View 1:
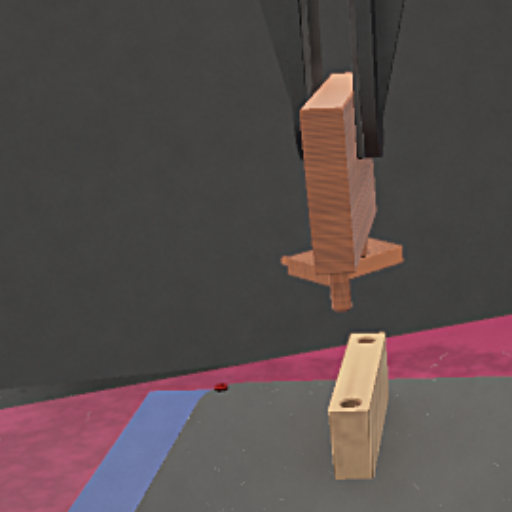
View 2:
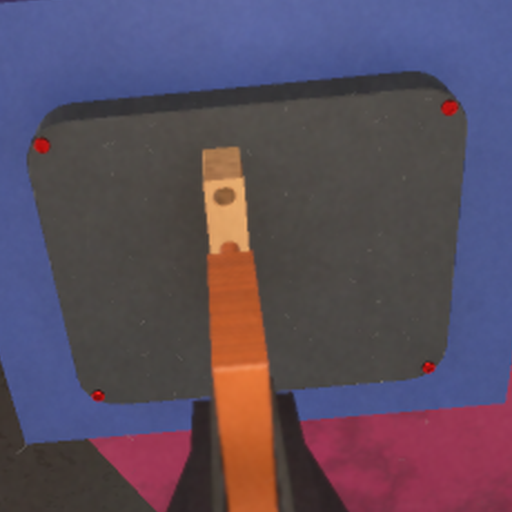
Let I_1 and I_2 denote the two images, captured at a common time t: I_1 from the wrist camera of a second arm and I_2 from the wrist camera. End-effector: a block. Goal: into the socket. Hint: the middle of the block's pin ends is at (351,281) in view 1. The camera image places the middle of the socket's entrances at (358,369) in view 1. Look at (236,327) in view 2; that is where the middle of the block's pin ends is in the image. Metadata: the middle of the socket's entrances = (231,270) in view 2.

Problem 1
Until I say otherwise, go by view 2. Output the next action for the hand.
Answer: It's lined up and straight, so push it straight in.
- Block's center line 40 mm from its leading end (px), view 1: (338,111)
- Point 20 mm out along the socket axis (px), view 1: (352,294)
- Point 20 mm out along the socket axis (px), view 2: (235,318)
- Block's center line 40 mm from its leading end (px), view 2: (248,462)
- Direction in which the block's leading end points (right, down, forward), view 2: [-0.03, -0.51, 0.86]
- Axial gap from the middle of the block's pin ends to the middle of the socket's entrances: 23.3 mm
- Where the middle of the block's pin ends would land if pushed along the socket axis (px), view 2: (231,270)
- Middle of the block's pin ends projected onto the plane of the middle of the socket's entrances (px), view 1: (358,369)
